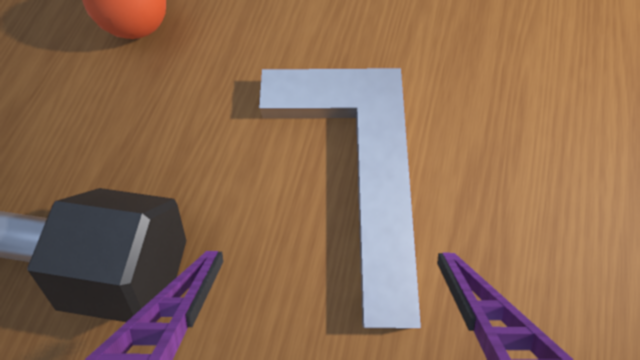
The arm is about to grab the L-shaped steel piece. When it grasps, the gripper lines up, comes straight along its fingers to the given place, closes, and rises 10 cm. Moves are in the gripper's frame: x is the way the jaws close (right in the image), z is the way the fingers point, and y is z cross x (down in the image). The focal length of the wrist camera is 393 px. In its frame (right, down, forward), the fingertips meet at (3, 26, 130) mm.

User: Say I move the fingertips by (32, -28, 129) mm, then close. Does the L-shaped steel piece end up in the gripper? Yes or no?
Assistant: No

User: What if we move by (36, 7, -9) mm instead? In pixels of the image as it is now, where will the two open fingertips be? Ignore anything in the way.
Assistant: (332, 290) and (559, 292)

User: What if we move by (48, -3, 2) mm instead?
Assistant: (368, 248) and (585, 249)
